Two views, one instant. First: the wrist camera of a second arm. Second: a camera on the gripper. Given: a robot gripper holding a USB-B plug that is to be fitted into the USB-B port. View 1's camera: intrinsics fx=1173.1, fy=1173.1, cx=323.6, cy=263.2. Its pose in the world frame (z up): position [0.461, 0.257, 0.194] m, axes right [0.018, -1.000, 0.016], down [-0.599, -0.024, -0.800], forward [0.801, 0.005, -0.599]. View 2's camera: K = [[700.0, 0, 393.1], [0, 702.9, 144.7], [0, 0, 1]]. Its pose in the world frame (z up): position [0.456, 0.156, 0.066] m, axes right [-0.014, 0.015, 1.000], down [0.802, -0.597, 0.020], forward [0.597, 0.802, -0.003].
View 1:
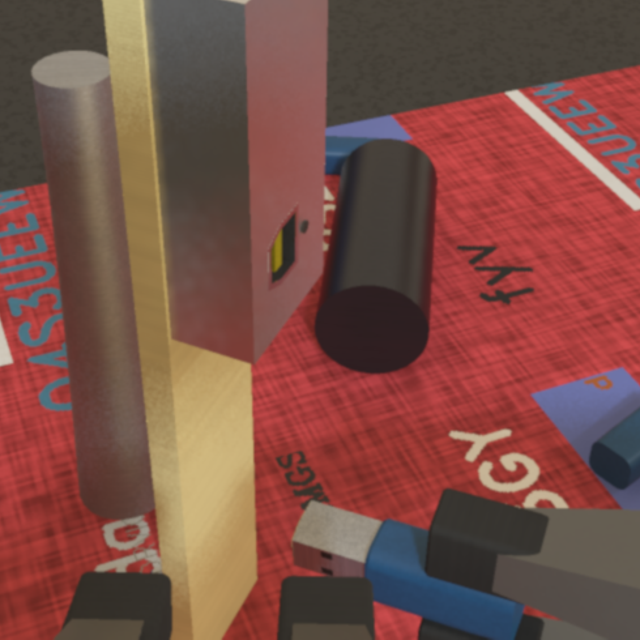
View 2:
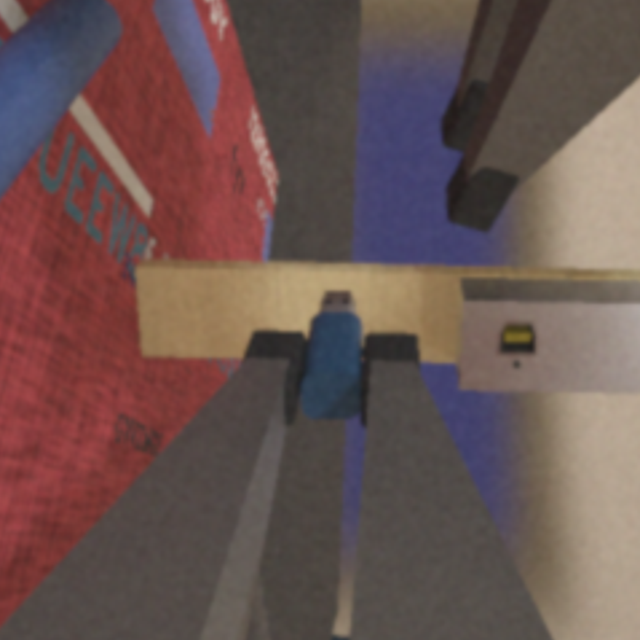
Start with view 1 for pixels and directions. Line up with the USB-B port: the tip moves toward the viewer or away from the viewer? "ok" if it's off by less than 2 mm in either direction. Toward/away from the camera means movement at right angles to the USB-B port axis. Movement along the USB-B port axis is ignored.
toward

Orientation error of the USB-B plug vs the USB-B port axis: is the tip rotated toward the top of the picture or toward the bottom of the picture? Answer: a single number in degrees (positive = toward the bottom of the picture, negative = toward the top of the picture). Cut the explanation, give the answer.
3

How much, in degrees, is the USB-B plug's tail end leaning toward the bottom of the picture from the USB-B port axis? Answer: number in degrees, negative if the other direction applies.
-3

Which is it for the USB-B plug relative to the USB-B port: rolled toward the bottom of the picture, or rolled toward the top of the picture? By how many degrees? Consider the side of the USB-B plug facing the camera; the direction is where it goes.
0 deg

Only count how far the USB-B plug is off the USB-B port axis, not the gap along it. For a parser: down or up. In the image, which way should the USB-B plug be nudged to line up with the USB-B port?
up

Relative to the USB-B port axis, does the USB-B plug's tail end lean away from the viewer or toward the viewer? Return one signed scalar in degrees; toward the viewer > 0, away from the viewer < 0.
2

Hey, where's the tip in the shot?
(301, 534)

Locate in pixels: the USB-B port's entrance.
(283, 251)

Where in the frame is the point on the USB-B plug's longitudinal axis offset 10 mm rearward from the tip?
(363, 554)

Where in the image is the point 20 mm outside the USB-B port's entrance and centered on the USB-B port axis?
(417, 288)

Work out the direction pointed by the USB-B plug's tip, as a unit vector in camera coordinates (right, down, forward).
[-0.92, -0.21, 0.33]

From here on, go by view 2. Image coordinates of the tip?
(338, 304)

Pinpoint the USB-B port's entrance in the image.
(518, 338)

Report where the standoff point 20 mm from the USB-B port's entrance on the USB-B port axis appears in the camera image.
(533, 386)

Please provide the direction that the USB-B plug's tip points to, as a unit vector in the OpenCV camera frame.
[-0.04, -0.25, 0.97]

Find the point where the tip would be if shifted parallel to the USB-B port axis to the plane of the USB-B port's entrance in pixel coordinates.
(341, 287)

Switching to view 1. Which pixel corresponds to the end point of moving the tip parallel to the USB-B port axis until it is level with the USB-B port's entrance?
(250, 516)

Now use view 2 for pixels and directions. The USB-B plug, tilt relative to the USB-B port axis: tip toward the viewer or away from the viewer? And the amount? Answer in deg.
1 deg toward
